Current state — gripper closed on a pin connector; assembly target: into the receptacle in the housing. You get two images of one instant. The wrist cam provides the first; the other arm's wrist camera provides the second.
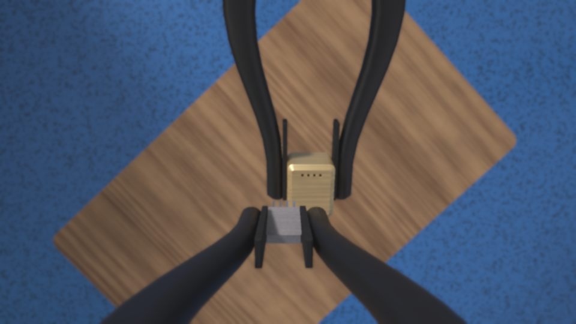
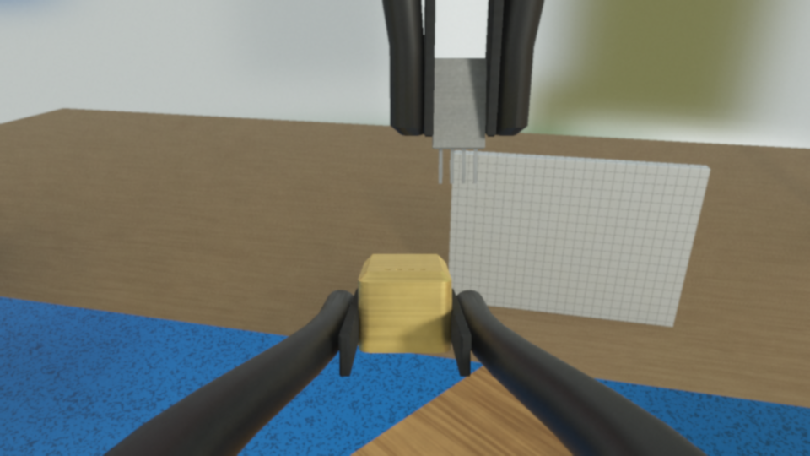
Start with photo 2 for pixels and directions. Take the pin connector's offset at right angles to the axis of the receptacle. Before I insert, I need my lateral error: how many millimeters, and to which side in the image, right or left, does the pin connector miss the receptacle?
11 mm, right
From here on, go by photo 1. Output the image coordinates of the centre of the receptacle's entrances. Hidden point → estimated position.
[311, 175]
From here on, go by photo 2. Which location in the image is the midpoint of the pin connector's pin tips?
[457, 183]
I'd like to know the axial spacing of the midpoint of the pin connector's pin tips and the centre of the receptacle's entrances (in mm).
19
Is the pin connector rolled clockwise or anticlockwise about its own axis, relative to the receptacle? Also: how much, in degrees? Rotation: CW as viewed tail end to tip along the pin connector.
0.0°
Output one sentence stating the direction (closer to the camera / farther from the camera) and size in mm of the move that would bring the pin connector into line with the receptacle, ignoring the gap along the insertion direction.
Move it 4 mm closer to the camera.
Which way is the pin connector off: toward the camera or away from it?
Away from the camera, 4 mm.
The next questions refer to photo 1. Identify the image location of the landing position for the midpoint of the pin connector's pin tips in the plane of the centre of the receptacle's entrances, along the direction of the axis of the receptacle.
[283, 182]
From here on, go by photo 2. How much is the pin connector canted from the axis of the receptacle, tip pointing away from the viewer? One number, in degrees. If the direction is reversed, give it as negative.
0.0
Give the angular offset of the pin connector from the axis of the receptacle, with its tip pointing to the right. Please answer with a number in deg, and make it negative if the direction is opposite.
0.0
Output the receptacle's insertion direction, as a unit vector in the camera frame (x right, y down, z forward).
[0.00, 0.99, 0.13]
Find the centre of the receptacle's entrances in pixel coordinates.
[405, 269]
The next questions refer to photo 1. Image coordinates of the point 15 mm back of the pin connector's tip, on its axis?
[283, 221]
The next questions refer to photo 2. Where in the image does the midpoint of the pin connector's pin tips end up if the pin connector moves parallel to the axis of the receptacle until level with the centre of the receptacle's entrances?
[456, 266]
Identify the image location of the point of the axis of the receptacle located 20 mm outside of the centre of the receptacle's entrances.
[405, 177]
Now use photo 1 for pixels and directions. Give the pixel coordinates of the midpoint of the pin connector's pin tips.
[283, 201]
